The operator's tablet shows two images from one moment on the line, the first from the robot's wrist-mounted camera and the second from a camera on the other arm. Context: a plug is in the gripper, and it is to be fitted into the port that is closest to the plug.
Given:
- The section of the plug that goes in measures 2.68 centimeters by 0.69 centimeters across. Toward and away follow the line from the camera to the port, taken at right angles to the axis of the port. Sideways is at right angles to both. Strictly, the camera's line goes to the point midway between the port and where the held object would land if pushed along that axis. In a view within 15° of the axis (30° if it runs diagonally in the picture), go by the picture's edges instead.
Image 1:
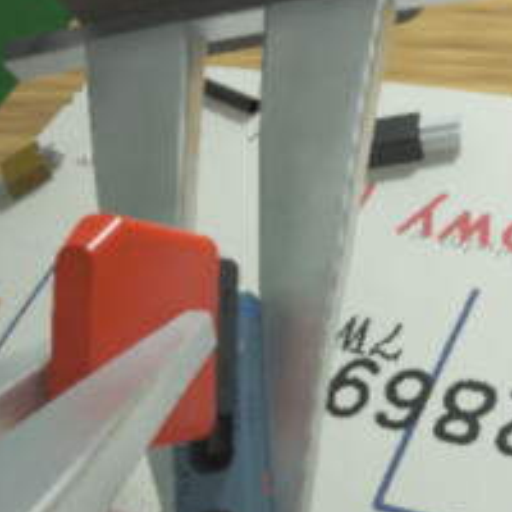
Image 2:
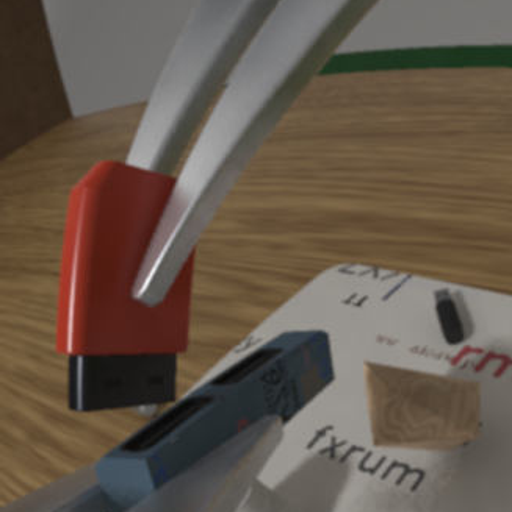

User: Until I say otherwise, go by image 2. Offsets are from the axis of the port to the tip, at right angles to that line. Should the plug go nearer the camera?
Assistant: No
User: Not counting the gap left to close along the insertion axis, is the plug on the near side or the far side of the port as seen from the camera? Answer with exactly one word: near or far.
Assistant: near
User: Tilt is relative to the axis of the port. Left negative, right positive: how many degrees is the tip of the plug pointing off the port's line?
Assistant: -15°
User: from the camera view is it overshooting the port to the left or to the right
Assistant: to the left
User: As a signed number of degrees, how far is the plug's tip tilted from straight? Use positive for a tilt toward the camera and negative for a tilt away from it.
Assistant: +9°
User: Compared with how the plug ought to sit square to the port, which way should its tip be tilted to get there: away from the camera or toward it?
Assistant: Away from the camera
